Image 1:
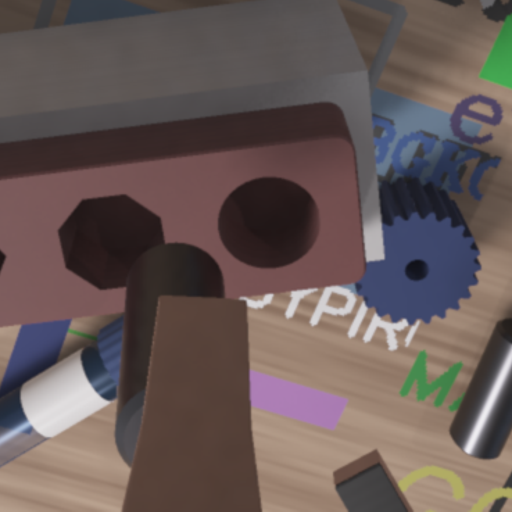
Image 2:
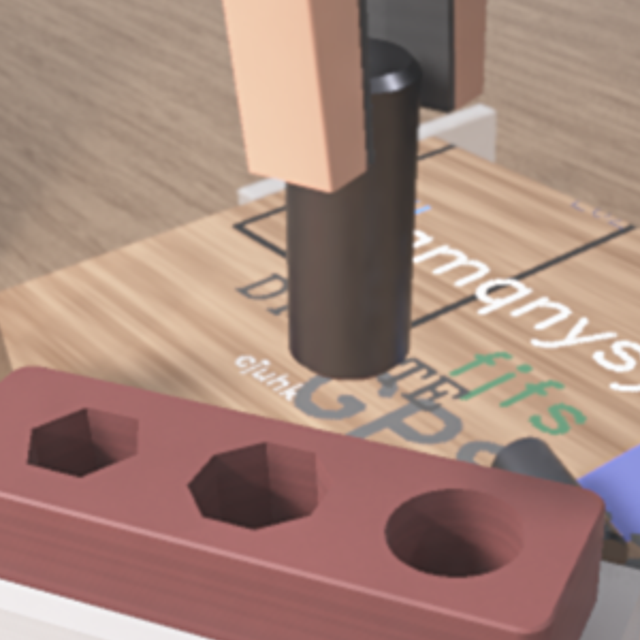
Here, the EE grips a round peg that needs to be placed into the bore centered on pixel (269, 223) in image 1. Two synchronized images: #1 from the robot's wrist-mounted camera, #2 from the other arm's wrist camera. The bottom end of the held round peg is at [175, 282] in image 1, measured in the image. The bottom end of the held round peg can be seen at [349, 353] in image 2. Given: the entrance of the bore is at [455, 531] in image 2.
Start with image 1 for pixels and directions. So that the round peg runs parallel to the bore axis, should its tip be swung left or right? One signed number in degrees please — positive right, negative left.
3

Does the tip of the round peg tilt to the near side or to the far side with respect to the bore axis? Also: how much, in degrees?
far side, 1 degree

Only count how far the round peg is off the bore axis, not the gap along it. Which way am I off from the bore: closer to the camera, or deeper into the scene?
Closer to the camera.

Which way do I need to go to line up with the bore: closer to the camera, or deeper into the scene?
Deeper into the scene.
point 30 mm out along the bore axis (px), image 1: [278, 310]
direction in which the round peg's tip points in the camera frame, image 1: [-0.06, -0.33, 0.94]
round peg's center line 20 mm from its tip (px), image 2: [350, 215]
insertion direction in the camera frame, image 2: [0.02, 0.80, 0.60]
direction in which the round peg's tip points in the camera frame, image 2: [-0.02, 0.80, 0.61]
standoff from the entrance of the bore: 2.30 cm
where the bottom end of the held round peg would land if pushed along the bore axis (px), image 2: [355, 491]
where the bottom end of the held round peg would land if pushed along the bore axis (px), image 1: [180, 218]

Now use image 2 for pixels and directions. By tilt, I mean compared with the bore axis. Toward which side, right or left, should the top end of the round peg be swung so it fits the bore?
left

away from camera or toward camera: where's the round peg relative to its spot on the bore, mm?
away from camera, 9.5 mm

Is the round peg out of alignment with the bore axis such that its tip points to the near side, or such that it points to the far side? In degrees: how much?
0 degrees
